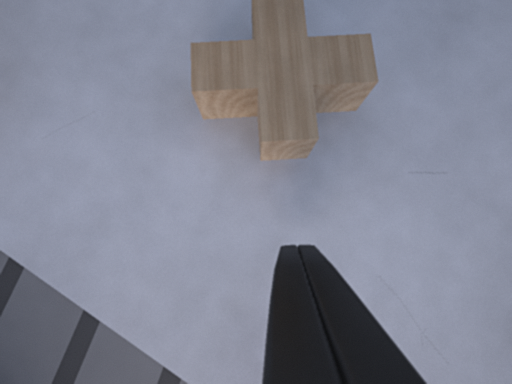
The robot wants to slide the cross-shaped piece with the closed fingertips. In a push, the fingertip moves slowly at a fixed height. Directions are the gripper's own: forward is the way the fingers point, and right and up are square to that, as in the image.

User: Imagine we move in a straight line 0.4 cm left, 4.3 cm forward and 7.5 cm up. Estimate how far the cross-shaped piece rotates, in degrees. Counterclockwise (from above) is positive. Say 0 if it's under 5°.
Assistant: 0

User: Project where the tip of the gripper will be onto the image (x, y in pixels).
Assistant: [279, 70]

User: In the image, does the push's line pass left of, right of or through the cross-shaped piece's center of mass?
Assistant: Through it
